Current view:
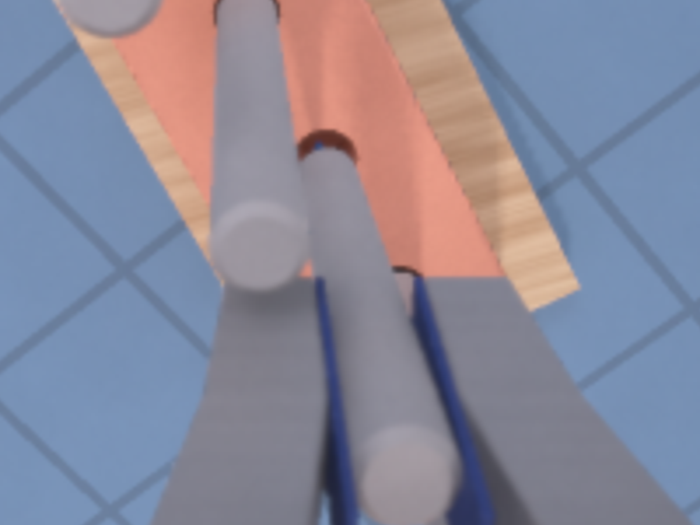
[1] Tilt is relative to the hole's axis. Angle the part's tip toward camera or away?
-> toward

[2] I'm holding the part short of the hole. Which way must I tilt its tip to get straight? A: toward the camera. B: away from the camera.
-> A

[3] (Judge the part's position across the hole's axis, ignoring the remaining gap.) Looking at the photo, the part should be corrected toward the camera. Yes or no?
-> No
